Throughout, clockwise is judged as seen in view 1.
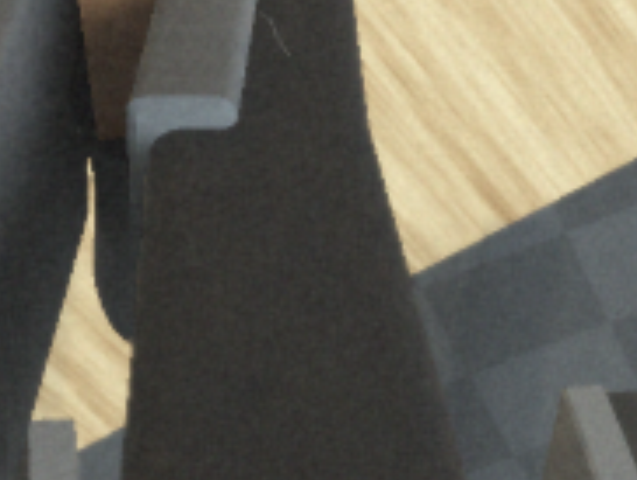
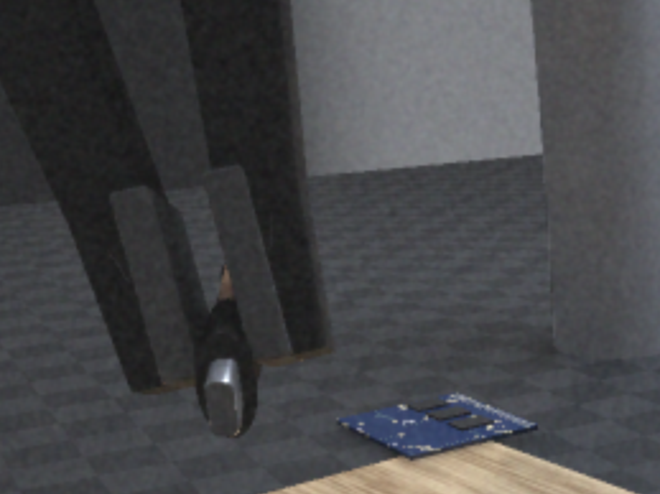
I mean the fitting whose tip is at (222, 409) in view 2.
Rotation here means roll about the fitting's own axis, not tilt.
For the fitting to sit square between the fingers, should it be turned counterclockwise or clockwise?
Clockwise
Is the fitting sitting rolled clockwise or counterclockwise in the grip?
Counterclockwise
